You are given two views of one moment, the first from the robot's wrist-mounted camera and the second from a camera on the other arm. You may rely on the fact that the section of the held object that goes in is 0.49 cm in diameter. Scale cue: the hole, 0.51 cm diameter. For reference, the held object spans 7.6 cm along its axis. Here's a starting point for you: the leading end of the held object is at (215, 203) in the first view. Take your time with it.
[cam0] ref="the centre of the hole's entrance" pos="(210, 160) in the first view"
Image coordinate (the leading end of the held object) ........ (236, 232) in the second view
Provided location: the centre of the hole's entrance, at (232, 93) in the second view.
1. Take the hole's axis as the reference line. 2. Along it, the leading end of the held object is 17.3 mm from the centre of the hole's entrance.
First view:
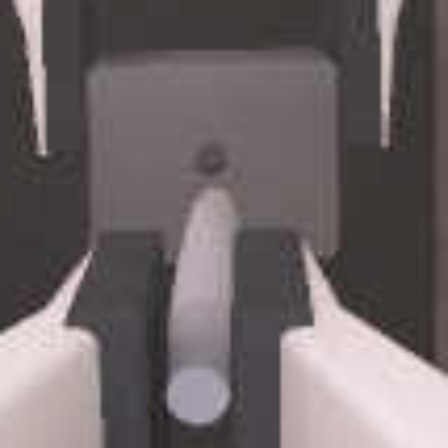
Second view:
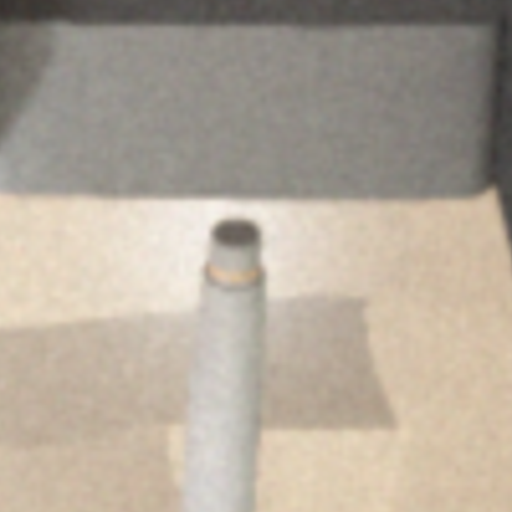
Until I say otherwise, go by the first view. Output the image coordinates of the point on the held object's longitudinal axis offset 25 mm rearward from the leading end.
(211, 249)
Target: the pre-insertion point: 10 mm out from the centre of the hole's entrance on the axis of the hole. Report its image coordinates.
(213, 173)
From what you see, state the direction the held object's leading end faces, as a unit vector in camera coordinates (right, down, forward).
[0.03, -0.21, 0.98]
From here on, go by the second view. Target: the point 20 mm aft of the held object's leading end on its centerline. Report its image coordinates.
(226, 389)
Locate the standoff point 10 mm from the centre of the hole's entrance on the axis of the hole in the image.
(234, 188)
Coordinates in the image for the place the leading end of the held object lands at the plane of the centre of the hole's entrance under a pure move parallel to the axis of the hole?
(233, 74)
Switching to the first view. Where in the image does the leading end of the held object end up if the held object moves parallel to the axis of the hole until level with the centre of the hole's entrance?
(210, 178)
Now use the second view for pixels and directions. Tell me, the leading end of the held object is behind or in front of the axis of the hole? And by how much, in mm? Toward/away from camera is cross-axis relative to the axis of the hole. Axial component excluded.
behind, 3 mm
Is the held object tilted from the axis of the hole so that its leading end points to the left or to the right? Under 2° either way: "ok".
right
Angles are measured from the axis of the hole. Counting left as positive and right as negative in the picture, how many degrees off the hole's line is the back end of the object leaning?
4°
